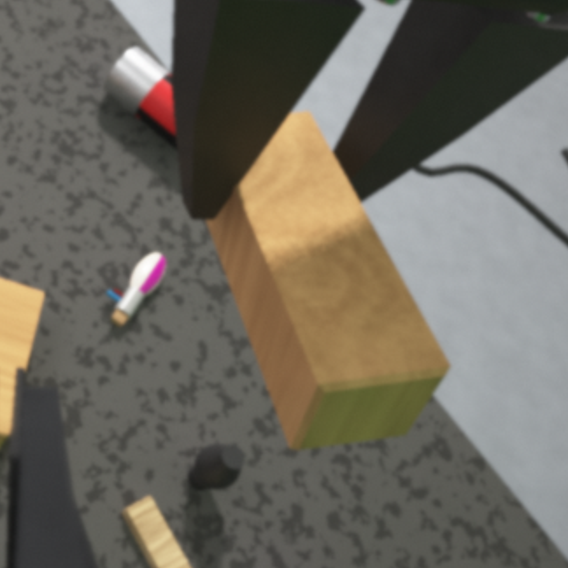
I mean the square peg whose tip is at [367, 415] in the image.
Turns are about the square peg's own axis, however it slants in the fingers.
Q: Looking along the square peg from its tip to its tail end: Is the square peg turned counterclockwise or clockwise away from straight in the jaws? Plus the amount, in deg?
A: 16° counterclockwise

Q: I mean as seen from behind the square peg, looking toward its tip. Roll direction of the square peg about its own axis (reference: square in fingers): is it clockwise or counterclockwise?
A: clockwise
